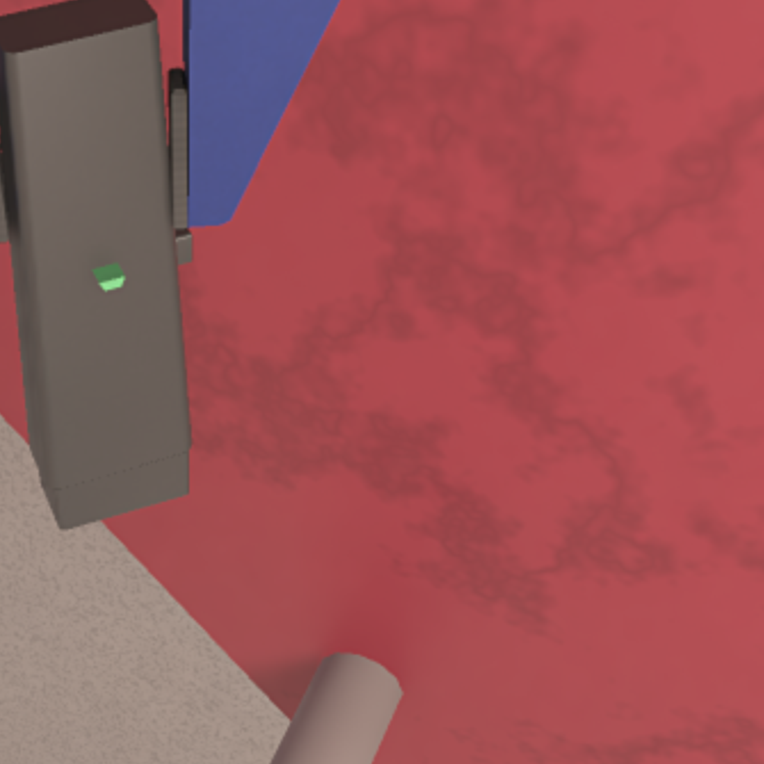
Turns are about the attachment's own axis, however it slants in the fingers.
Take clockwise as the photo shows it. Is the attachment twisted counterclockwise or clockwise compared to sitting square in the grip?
Counterclockwise

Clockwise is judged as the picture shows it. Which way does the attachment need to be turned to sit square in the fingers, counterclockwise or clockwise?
Clockwise

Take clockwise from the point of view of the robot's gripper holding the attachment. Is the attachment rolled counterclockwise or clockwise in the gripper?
Counterclockwise

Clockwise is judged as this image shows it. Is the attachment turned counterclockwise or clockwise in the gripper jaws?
Counterclockwise
